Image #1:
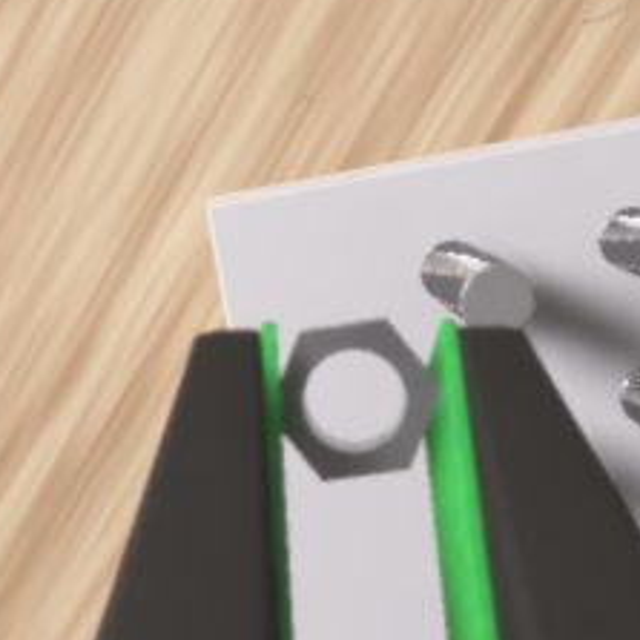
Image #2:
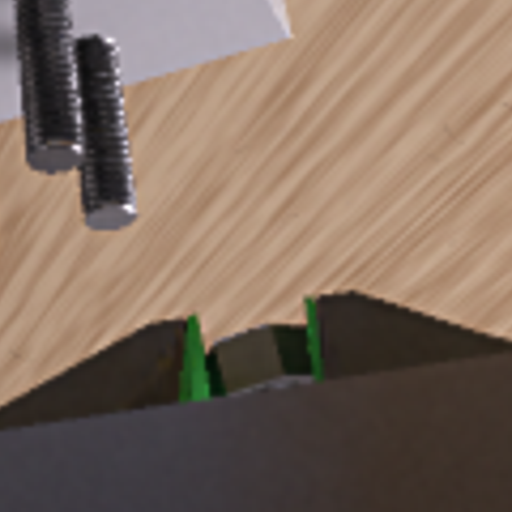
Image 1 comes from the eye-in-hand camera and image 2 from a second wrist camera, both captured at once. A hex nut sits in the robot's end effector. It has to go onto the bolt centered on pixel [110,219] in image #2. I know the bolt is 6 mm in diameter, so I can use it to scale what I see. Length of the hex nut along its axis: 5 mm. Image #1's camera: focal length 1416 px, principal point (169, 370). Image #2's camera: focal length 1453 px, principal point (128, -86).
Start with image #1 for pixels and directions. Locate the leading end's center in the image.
(354, 393)
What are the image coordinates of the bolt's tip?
(498, 301)
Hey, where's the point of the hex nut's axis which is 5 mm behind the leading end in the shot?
(354, 400)
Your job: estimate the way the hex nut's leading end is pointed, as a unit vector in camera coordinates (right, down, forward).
[0.14, -0.07, 0.99]
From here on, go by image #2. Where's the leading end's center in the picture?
(253, 341)
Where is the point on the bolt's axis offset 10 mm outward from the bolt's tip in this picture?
(121, 310)
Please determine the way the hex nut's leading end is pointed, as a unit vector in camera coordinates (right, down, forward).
[-0.23, -0.82, 0.53]
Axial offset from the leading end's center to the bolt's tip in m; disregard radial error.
0.0170 m
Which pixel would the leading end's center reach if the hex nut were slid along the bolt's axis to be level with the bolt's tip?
(225, 181)
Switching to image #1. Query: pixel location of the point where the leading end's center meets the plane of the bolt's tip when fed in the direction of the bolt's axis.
(332, 351)
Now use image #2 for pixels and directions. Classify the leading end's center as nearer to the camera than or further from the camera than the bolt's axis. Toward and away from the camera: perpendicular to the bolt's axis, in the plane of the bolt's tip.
nearer
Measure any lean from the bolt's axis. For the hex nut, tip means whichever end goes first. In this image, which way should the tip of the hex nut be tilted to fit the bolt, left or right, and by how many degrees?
Right, 6.6 degrees
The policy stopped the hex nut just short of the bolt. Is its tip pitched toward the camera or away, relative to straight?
Its tip is pitched toward the camera.
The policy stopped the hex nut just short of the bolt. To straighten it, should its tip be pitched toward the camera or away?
Its tip should be pitched away from the camera.
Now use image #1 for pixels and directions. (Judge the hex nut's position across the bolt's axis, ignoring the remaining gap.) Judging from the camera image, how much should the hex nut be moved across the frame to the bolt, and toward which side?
12.7 mm toward the right
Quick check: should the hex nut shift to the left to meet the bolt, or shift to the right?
It should shift to the right.
